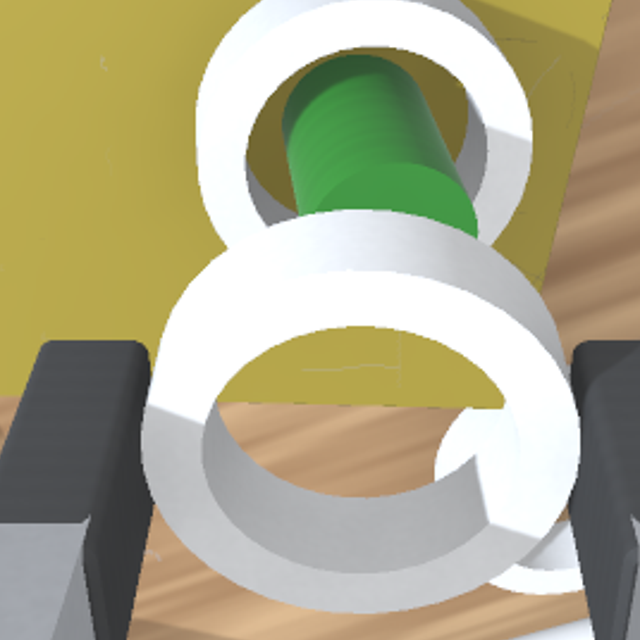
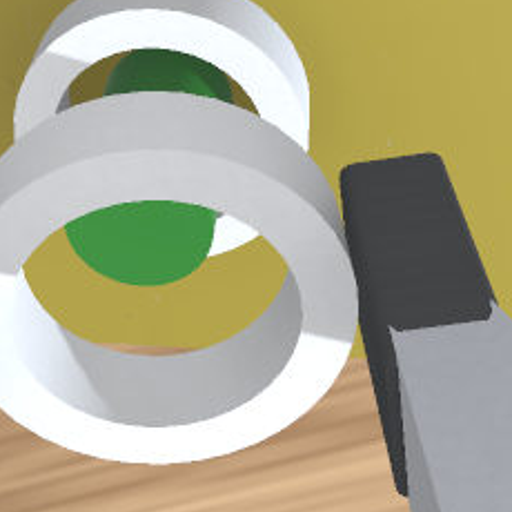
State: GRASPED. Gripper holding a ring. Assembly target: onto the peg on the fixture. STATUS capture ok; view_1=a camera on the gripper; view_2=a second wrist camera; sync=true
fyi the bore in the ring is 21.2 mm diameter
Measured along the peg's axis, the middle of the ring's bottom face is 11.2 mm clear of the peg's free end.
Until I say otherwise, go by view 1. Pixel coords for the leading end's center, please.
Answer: [360, 386]

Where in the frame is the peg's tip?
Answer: [392, 241]

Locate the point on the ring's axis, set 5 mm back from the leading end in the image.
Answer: [360, 429]

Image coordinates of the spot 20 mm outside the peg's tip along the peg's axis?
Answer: [441, 393]

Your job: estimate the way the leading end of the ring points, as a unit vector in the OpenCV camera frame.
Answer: [0.00, -0.55, 0.84]

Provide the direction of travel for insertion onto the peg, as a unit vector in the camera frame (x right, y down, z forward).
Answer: [-0.14, -0.54, 0.83]

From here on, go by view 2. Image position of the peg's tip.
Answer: [138, 227]

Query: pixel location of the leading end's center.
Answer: [155, 253]

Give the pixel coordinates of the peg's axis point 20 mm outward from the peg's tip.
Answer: [99, 385]

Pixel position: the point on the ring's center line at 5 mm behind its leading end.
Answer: [155, 293]

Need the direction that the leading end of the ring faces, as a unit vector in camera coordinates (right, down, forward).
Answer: [0.00, -0.55, 0.84]

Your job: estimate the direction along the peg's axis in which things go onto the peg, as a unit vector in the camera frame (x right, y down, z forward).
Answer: [0.13, -0.56, 0.82]

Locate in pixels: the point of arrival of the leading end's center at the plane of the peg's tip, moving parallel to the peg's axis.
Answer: [172, 173]

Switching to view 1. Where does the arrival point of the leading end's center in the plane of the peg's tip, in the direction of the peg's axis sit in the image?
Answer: [341, 304]

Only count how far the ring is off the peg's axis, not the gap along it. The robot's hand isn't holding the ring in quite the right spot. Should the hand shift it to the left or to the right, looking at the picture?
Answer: It should shift it to the right.

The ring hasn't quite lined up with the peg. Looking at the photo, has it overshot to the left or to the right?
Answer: It has overshot to the left.

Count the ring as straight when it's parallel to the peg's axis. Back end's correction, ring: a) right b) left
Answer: a

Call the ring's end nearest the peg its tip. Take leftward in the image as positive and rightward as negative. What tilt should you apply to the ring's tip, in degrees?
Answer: 8°

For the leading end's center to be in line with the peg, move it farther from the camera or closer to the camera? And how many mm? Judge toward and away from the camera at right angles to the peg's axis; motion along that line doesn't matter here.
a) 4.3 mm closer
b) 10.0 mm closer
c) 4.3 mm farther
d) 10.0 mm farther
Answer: a

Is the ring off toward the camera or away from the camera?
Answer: away from the camera

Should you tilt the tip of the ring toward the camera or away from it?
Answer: toward

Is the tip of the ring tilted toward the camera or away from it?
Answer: away

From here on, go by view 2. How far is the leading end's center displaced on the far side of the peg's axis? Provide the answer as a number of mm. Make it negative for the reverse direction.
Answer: -6.5

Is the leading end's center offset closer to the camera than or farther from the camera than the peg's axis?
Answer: Closer
